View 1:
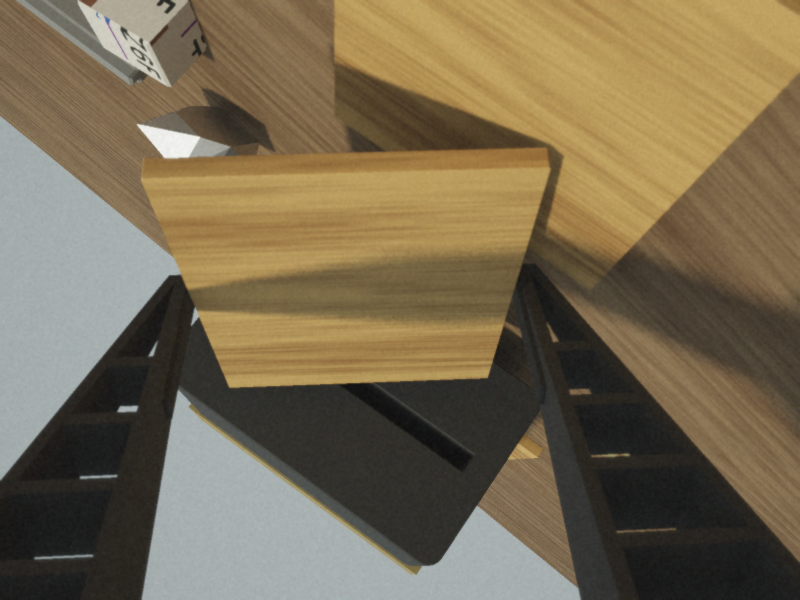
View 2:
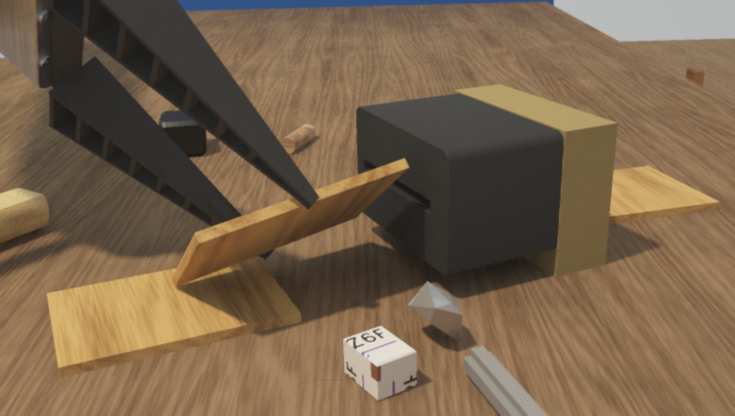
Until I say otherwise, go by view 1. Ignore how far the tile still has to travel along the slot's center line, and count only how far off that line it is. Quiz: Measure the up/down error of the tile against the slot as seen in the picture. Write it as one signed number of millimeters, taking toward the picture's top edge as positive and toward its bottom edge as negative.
+1.9 mm

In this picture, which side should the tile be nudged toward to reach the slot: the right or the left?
It should be nudged toward the right.

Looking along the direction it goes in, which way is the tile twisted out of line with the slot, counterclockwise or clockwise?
It's twisted 38° counterclockwise out of line.

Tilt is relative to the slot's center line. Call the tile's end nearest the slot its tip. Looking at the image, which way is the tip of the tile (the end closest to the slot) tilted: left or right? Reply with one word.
right

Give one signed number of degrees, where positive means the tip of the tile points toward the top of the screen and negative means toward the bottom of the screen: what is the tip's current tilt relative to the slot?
-10

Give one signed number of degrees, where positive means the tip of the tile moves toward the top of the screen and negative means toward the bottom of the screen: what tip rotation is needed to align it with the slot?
10

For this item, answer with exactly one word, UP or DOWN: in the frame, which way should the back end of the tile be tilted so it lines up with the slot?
DOWN
